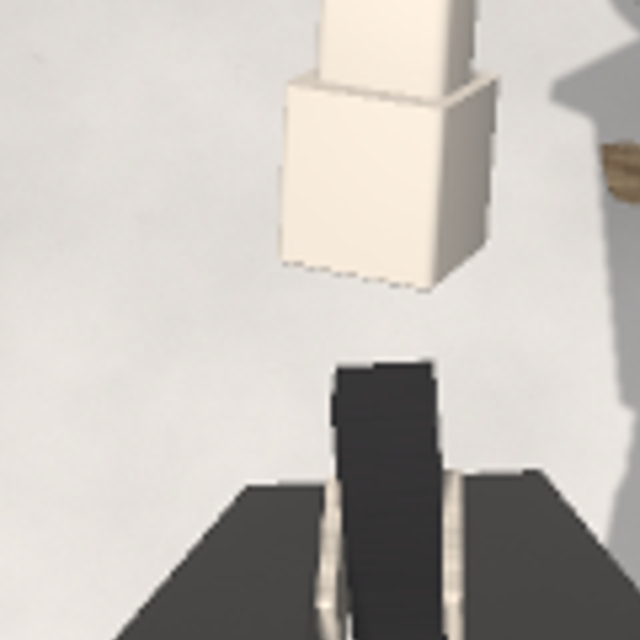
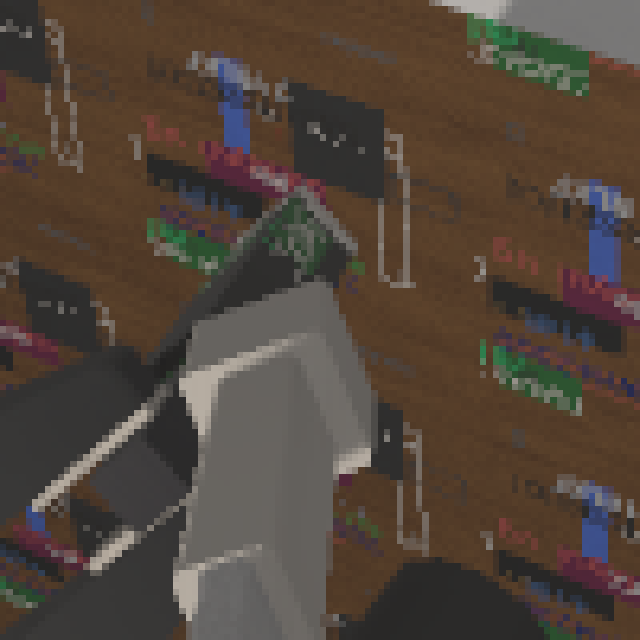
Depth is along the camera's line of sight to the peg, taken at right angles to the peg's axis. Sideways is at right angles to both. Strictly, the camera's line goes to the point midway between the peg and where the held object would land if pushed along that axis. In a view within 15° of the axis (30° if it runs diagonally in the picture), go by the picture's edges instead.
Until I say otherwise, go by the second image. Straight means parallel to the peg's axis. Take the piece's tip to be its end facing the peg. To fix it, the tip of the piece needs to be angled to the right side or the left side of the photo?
It needs to be angled to the right side.
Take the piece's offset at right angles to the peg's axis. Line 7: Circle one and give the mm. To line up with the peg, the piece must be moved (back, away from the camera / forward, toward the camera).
Back, away from the camera, 21.4 mm
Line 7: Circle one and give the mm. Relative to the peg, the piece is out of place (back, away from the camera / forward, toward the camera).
Forward, toward the camera, 21.4 mm
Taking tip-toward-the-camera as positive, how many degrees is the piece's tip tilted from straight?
2 degrees
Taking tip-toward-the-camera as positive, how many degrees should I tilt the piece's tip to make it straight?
-2 degrees
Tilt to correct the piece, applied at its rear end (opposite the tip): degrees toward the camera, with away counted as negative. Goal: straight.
2°
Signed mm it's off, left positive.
-6.4 mm
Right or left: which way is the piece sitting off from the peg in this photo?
right
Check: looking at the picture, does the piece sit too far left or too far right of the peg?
Too far right
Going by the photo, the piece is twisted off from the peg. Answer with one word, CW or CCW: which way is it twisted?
CW
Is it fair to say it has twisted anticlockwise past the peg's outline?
No
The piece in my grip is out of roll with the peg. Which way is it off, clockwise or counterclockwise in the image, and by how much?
Clockwise, by 21°.
